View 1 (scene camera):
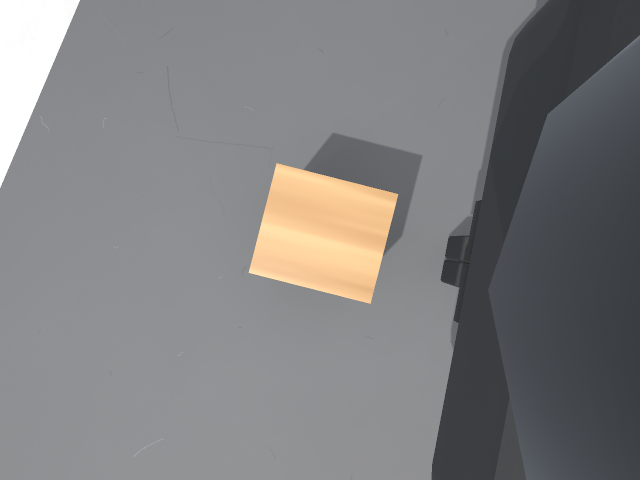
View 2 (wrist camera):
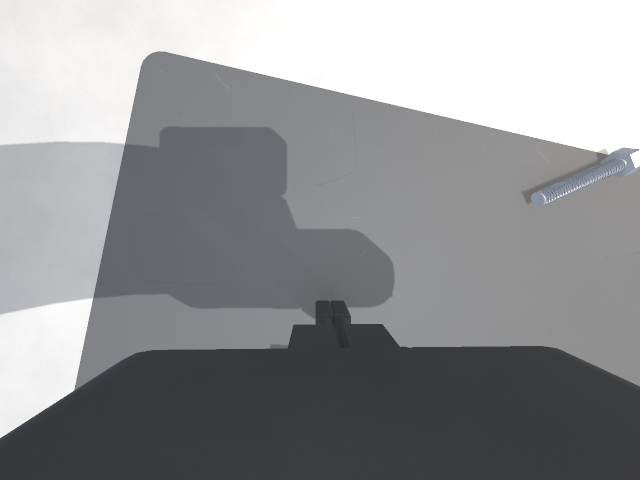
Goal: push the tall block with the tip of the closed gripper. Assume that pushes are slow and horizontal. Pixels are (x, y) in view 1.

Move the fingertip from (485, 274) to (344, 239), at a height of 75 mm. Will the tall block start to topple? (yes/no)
yes
